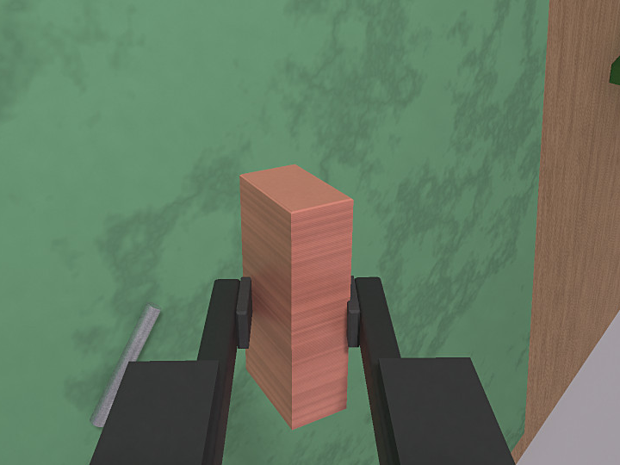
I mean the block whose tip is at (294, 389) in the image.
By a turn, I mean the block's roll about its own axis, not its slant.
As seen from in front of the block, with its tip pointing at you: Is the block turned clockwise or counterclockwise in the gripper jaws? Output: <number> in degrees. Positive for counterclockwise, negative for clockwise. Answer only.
-29
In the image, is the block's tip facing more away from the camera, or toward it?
Away
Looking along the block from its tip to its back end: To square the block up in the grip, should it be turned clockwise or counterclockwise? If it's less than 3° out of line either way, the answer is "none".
Counterclockwise
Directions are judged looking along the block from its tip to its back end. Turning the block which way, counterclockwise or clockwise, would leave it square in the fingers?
Counterclockwise
